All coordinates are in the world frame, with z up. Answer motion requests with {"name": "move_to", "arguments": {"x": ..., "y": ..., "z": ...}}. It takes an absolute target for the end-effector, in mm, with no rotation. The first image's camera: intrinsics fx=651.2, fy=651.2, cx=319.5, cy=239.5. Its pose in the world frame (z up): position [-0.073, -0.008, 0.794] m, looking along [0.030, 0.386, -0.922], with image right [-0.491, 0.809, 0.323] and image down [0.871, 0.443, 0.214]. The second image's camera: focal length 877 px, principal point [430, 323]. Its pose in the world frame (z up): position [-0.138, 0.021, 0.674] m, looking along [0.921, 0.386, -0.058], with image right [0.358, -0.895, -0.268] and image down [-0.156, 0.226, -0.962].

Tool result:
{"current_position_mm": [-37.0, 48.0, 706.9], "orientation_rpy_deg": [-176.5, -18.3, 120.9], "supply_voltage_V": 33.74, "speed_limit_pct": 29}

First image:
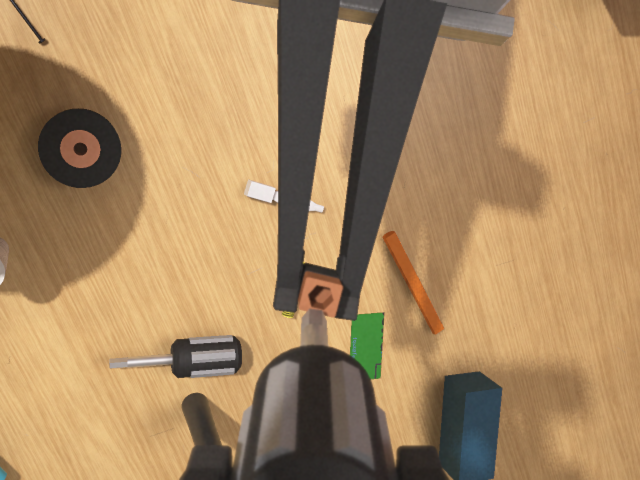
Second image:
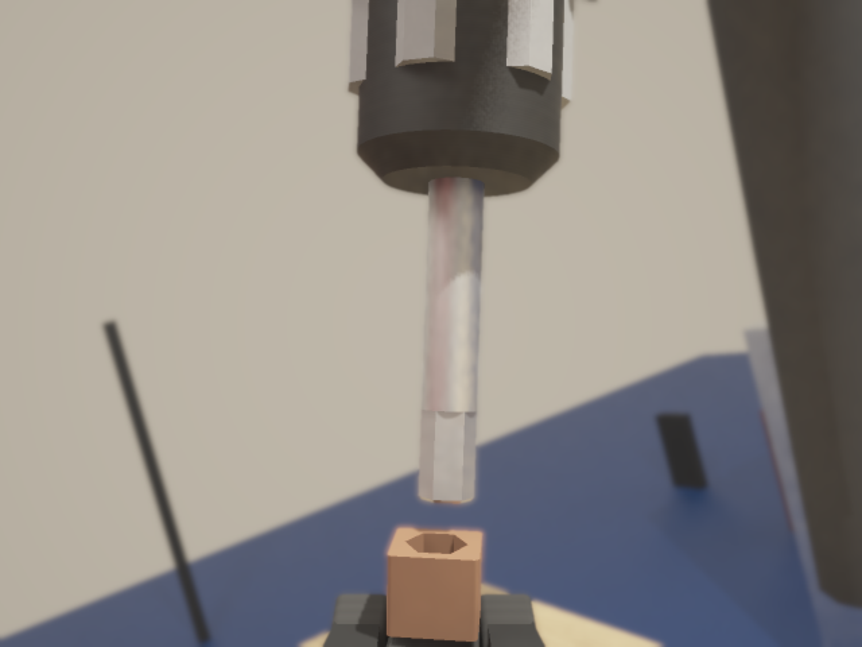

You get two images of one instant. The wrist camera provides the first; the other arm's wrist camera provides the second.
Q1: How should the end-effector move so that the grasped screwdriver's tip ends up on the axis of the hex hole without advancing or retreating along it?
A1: {"name": "move_to", "arguments": {"x": -41.9, "y": 47.2, "z": 707.0}}
